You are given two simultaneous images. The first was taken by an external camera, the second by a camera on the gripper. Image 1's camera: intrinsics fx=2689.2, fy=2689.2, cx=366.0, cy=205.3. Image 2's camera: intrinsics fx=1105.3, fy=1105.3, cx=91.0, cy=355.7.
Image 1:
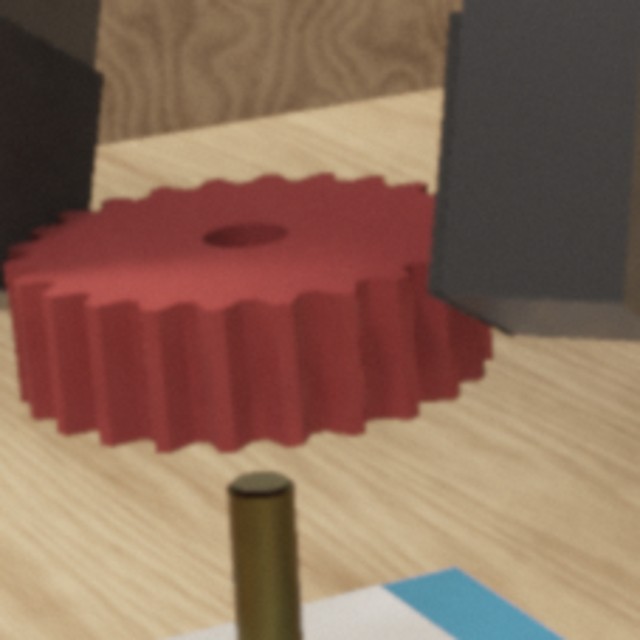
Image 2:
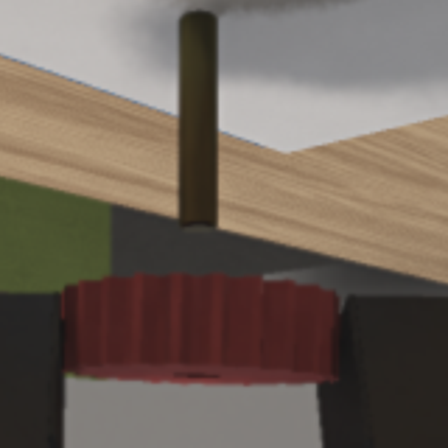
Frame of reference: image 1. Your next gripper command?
It's lined up and straight, so guide it straight on.
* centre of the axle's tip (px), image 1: (260, 480)
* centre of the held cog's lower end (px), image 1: (257, 368)
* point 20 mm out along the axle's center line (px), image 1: (244, 223)
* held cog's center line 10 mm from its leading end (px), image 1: (245, 239)
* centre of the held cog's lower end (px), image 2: (199, 295)
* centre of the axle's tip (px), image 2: (198, 229)
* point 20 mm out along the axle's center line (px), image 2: (197, 384)
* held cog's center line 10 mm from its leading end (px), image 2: (196, 373)
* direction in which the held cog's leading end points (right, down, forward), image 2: [0.04, -1.00, 0.09]
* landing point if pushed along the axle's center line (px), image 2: (199, 228)
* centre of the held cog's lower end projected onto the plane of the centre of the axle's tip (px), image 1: (263, 478)

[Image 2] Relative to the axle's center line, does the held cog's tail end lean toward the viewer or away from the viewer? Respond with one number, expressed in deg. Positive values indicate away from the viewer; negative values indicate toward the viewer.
1

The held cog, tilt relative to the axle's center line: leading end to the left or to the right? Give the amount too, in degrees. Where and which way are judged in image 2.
right, 2 degrees

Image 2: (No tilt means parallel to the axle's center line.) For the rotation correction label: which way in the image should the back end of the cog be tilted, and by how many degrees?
Right, 2°
